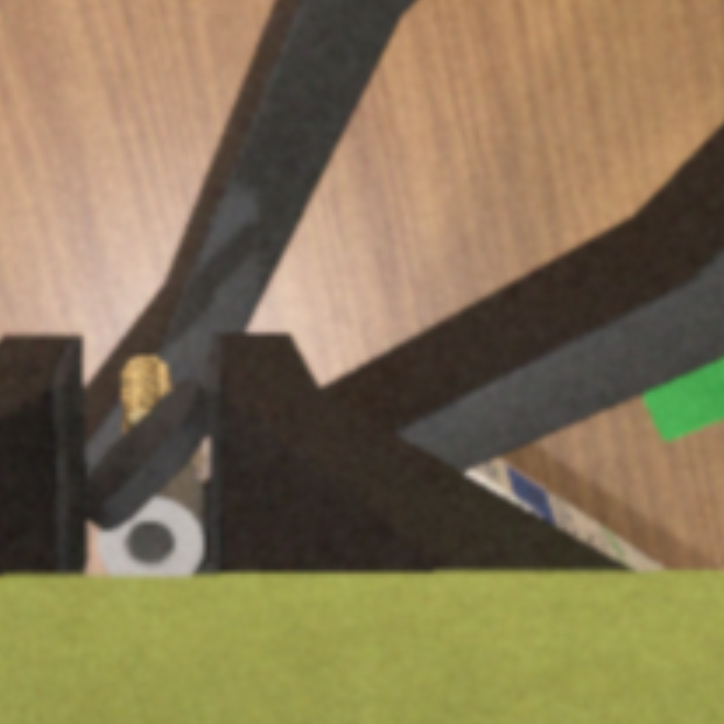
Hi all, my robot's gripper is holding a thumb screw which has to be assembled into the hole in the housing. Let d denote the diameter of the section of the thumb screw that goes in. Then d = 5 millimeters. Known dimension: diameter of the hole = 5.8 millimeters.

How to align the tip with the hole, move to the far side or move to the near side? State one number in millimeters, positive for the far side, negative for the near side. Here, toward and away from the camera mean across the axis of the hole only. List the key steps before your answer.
Tip at (146, 376), hole at (150, 544)
Gap along the axis ≈ 9.9 mm
Pushed straight in, it lands at (150, 340)
Its miss has a component of 202.9 px to the near side
Scale that way ≈ 7.86 px/mm
Offset = 202.9 / 7.86 = 25.8 mm
So: +25.8

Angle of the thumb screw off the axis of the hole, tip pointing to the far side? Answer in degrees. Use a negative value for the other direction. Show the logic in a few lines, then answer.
If it were straight, the thumb screw would be seen about 24° from end-on
It's seen about 22° from end-on
Its rear end leans 24 - 22 = 2° to the near side, so its tip points to the far side
So: +2

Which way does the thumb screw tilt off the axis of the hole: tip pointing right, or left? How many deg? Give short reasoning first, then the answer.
Tip at (146, 376)
20 mm back along its center line: (147, 457)
If it were straight, that would be at (136, 463)
The difference has a component of 11.0 px right
At about 10.58 px/mm, that's 11.0 / 10.58 = 1.0 mm
Its rear end leans asin(1.0 / 20) = 3° that way, so its tip points left
So: 3° left

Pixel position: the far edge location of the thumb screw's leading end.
(144, 397)

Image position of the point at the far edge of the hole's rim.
(148, 565)

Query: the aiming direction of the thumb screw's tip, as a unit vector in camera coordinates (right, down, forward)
[-0.06, -0.29, 0.96]

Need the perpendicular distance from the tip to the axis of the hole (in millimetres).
25.9
